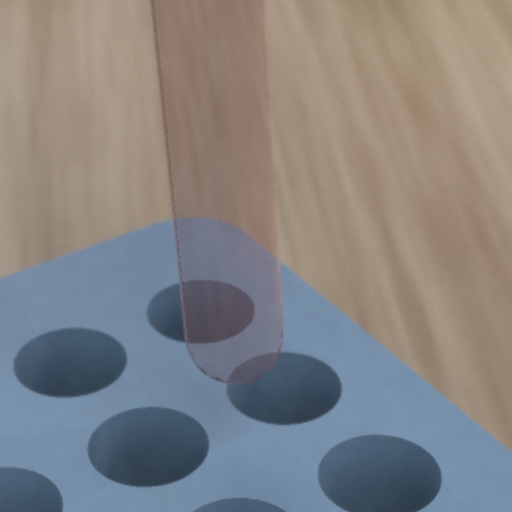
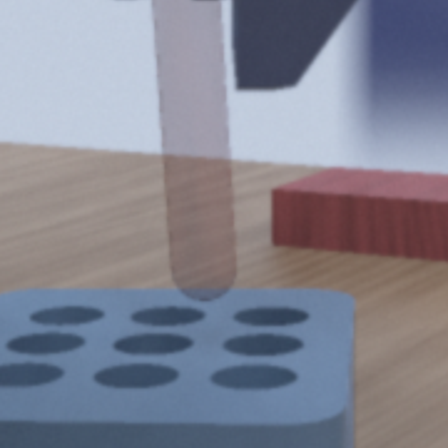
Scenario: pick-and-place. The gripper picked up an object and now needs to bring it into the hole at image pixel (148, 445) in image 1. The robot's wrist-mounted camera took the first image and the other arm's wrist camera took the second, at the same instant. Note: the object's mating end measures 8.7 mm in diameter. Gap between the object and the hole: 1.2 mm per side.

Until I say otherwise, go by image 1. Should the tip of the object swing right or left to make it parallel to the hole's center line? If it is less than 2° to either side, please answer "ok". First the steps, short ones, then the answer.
Tip at [237, 372]
30 mm back along its center line: [213, 75]
If it were straight, that would be at [232, 74]
The difference has a component of 19.7 px left
At about 12.65 px/mm, that's 19.7 / 12.65 = 1.6 mm
Its upper end leans asin(1.6 / 30) = 3° that way, so its tip points right
Final answer: Left
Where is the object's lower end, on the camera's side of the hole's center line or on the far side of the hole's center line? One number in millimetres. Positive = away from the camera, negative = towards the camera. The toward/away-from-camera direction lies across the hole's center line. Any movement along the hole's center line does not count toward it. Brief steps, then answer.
Image 1: tip at [237, 372], hole at [148, 445]
Image 2: tip at [206, 299], hole at [153, 344]
Let g be the gap along the axis, d the offset away from image 1's camera, and s the offset to the right in image 1
s ≈ 8.3 mm
In image 1 it looks 6.0 mm out along the axis: 0.76 g + 0.65 d - 0.02 s = 6.0
In image 2 it looks 7.2 mm across the axis (right is positive): 0.63 d + 0.77 s = 7.2
Solving: g = 7.0 mm, d = 1.3 mm
Final answer: 1.3
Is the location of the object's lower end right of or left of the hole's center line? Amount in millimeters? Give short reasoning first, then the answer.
Tip at [237, 372], hole at [148, 445]
Gap along the axis ≈ 7.1 mm
Pushed straight in, it lands at [238, 432]
Its miss has a component of 90.4 px right
Scale that way ≈ 10.89 px/mm
Offset = 90.4 / 10.89 = 8.3 mm
Final answer: Right, 8.3 mm
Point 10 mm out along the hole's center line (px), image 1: [143, 359]
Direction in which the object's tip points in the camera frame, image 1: [0.05, 0.82, 0.57]
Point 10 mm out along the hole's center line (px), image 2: [150, 272]
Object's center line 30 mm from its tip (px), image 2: [191, 71]
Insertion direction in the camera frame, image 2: [0.03, 0.96, 0.29]
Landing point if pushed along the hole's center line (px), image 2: [207, 350]
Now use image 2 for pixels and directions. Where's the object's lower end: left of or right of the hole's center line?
Right
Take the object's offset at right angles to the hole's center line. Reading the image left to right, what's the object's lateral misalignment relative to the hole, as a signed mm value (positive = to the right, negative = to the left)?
+7.3 mm
